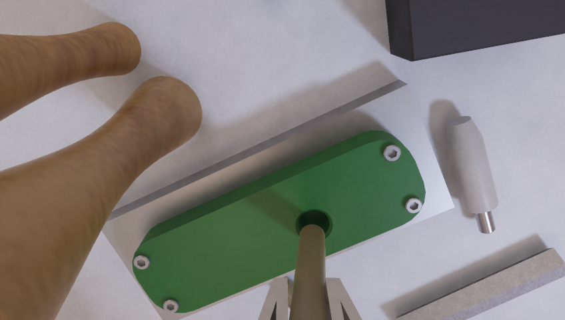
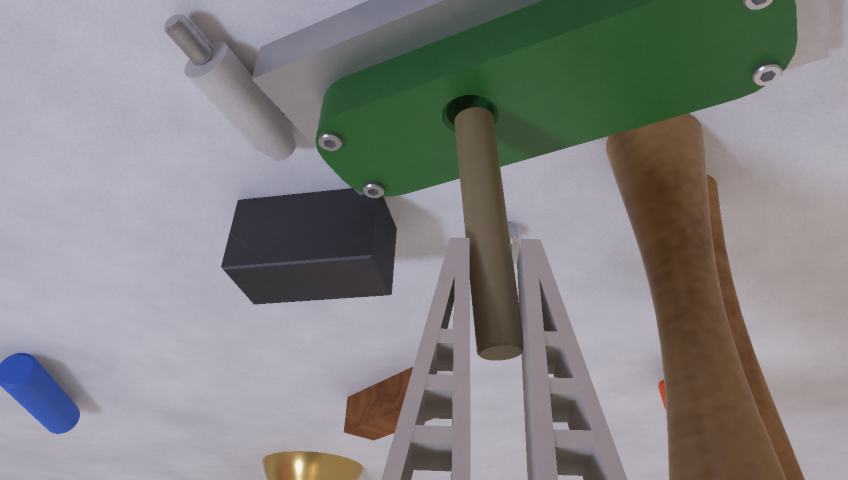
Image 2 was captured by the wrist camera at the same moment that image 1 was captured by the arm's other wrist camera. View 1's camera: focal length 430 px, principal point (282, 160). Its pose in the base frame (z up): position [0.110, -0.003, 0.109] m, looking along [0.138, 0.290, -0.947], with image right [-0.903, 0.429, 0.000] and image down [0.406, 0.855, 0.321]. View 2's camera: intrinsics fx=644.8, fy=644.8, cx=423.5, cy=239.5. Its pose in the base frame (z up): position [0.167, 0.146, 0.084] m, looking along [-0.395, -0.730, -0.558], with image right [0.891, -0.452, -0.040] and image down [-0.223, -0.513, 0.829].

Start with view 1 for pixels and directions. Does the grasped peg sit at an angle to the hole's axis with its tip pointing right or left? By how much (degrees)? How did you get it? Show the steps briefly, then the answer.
Tip at (312, 235)
30 mm back along its center line: (309, 288)
If it were straight, that would be at (320, 296)
The difference has a component of 9.7 px left
At about 4.15 px/mm, that's 9.7 / 4.15 = 2.3 mm
Its back end leans asin(2.3 / 30) = 4° that way, so its tip points right
Answer: 4 deg right
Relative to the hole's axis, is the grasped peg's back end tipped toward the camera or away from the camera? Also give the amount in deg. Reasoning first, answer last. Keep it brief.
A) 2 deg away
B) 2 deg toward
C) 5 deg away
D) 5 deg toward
Tip at (312, 235)
30 mm back along its center line: (309, 288)
If it were straight, that would be at (320, 296)
The difference has a component of 9.0 px toward the camera
At about 3.52 px/mm, that's 9.0 / 3.52 = 2.6 mm
Its back end leans asin(2.6 / 30) = 5° that way, so its tip points away from the camera
Answer: D
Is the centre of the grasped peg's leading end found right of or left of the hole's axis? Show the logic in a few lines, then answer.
Tip at (312, 235), hole at (314, 225)
Gap along the axis ≈ 2.9 mm
Pushed straight in, it lands at (311, 231)
Its miss has a component of 3.2 px left
Scale that way ≈ 3.2 px/mm
Offset = 3.2 / 3.2 = 1.0 mm
Answer: Left
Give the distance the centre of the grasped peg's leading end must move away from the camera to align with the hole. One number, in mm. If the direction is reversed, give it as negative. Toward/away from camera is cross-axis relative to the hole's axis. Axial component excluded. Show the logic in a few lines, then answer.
View 1: tip at (312, 235), hole at (314, 225)
View 2: tip at (473, 118), hole at (470, 115)
Let g be the gap along the axis, d the offset away from view 1's camera, and s the offset to the right in view 1
s ≈ -1.0 mm
In view 1 it looks 3.0 mm out along the axis: 0.46 g + 0.89 d + 0.01 s = 3.0
In view 2 it looks 0.6 mm out along the axis: 0.71 g - 0.7 d + 0.08 s = 0.6
Solving: g = 2.8 mm, d = 1.9 mm
Answer: -1.9
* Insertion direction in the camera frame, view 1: [0.00, -0.32, 0.95]
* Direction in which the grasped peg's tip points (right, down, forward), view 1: [0.09, -0.25, 0.96]
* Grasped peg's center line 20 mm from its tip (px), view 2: (483, 201)
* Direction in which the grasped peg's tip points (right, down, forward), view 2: [-0.05, -0.87, 0.50]
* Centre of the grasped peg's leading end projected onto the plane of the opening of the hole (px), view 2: (473, 108)
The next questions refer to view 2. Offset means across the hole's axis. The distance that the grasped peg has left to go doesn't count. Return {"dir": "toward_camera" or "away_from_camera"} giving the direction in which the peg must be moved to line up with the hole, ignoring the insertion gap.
{"dir": "away_from_camera"}
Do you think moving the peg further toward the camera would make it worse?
Yes
